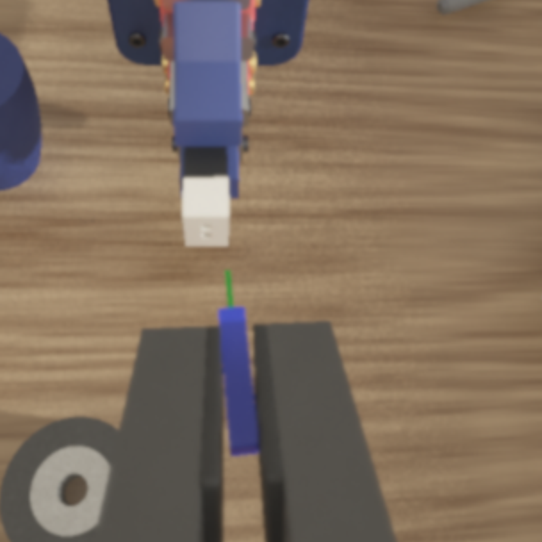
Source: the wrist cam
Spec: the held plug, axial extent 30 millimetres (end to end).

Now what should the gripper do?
Swing the held plug's tail end 4 degrees to the left, pivoting on its tip. Turn it 2 degrees clockwise, as seen from its tail end. Move the held plug 4 mm to the left and 3 mm further from the camera. Then slide it straight in.

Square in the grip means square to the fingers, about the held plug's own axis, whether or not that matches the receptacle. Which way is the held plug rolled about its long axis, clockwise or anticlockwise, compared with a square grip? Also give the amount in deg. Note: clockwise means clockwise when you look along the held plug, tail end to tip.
Hard to tell from this view: probably between 7 degrees clockwise and 27 degrees anticlockwise. I'd look again from closer, or from another side.

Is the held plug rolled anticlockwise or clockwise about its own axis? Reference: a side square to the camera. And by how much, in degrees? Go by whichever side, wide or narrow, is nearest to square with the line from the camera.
Can't tell exactly from this view: somewhere between 11 degrees clockwise and 23 degrees anticlockwise. A closer look or another angle would help.

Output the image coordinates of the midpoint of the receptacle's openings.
[206, 231]

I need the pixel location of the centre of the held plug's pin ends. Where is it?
[227, 275]

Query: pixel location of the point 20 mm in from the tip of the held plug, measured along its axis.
[238, 386]

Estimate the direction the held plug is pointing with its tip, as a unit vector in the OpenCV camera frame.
[-0.10, -0.85, 0.52]

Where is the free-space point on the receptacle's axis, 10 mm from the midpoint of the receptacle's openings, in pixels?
[206, 279]

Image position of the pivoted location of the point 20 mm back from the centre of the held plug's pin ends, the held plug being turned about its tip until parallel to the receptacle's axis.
[230, 387]

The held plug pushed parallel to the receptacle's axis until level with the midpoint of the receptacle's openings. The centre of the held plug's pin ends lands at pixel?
[226, 224]

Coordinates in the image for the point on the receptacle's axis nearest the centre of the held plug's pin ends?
[206, 281]
